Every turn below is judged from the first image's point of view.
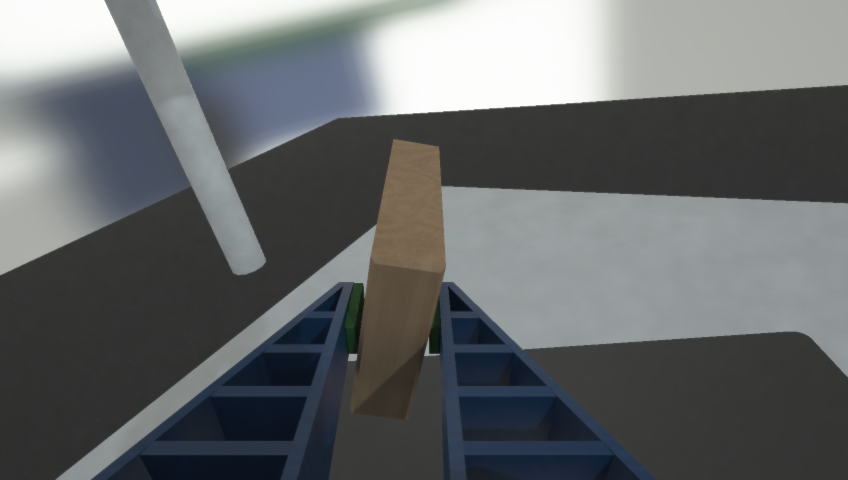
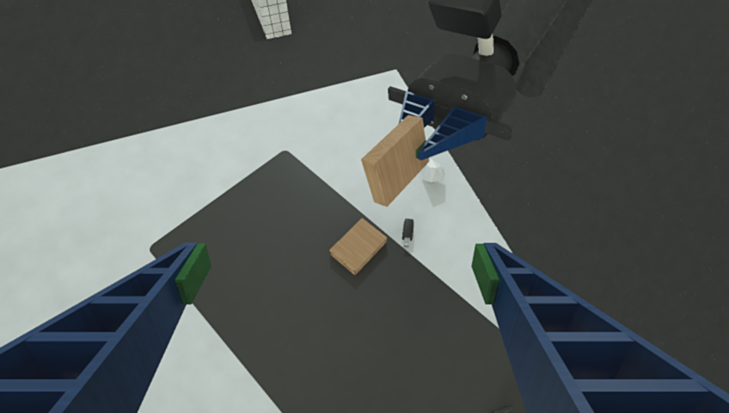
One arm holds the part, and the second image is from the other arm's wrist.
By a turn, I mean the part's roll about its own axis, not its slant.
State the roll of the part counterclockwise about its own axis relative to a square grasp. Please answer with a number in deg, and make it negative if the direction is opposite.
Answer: -9.9
